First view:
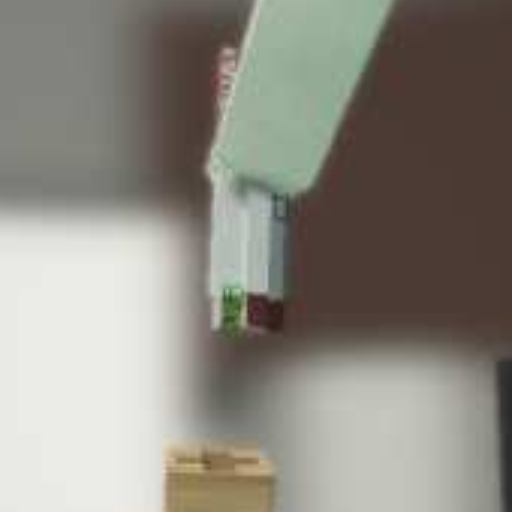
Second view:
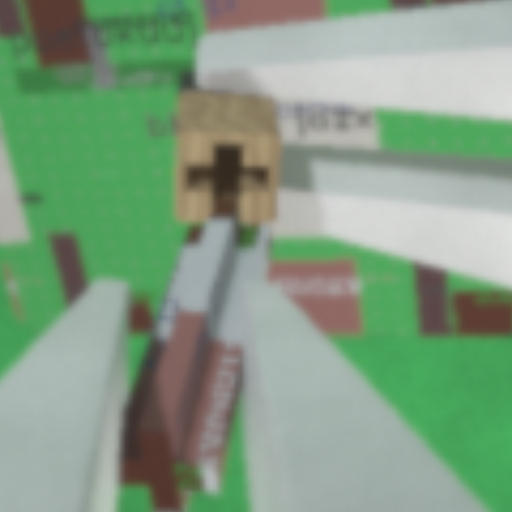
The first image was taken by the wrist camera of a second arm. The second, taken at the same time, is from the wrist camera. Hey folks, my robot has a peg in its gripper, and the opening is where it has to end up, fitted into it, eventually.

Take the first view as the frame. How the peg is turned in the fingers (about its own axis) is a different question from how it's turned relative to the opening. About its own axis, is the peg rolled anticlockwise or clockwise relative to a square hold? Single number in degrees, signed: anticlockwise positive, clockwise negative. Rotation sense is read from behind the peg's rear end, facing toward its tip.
8

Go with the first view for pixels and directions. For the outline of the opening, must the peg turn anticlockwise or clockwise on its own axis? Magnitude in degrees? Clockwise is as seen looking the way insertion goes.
clockwise, 8°

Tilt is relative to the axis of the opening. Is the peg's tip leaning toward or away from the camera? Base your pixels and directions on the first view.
It's leaning toward the camera.
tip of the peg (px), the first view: (245, 331)
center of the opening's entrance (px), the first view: (217, 460)
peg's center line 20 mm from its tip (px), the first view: (250, 205)
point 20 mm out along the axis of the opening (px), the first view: (223, 333)
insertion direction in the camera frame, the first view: [-0.04, 0.99, 0.11]
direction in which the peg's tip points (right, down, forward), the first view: [-0.04, 1.00, -0.08]
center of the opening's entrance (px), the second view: (227, 178)
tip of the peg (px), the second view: (231, 234)
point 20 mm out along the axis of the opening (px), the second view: (231, 253)
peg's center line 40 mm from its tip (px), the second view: (170, 446)
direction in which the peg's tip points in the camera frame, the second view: [0.21, -0.38, 0.90]
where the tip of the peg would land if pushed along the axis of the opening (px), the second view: (226, 159)
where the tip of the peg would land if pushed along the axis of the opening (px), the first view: (239, 461)

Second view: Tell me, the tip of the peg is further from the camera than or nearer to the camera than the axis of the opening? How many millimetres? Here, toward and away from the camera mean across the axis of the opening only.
nearer, 3.4 mm
